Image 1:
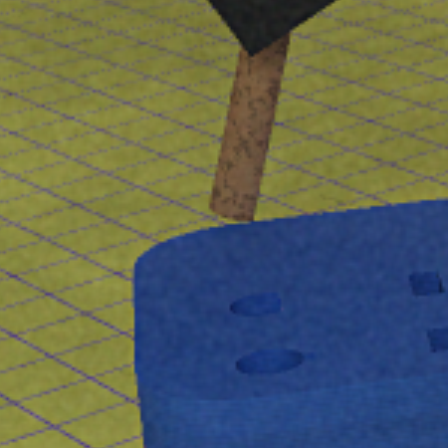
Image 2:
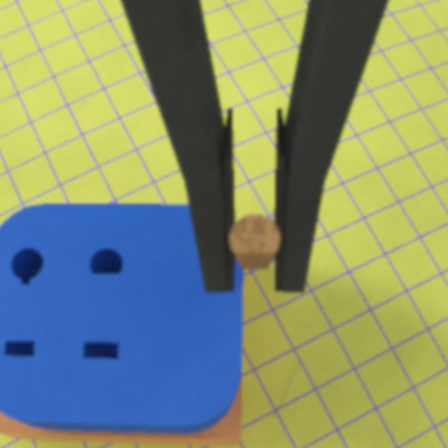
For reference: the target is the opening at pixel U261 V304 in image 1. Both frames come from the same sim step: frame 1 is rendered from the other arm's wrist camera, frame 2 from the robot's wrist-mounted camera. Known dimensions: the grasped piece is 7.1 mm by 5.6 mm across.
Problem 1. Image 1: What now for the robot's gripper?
Swing the grasped piece's upper end 16 deg left and 4 deg away from the camera, pivoting on its tip. Move the grasped piece 1.8 mm right and 33.1 mm toward the camera. Then push it straight in.
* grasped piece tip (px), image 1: (236, 210)
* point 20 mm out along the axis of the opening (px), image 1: (243, 142)
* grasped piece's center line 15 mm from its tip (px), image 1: (258, 102)
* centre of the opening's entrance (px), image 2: (106, 264)
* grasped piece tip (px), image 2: (254, 260)
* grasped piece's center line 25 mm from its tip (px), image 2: (254, 252)
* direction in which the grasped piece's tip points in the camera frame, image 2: [0.00, -0.11, 0.99]
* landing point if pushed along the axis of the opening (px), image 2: (254, 261)
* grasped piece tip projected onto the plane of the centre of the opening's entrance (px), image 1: (237, 217)

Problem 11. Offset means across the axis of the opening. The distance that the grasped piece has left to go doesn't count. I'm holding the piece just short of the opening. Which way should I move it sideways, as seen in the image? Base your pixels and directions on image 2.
Left.

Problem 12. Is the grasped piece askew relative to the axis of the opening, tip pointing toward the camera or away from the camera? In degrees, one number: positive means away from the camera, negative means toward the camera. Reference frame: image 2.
16

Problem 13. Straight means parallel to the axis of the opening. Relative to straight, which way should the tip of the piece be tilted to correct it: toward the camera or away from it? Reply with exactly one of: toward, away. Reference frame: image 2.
toward
